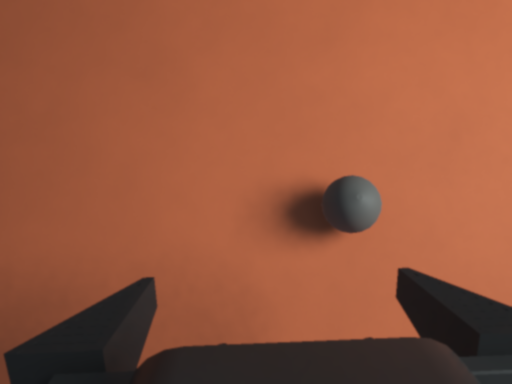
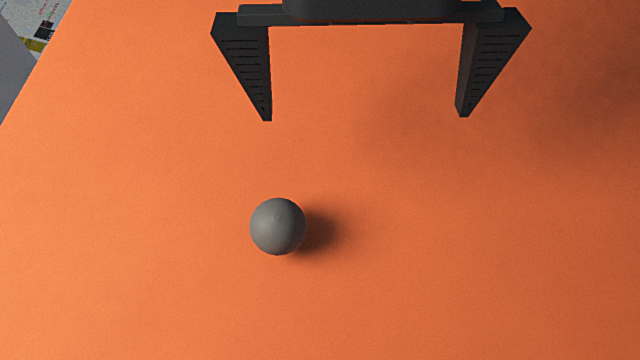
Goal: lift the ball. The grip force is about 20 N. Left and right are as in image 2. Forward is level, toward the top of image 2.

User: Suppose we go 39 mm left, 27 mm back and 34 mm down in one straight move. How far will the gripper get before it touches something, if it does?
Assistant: All the way
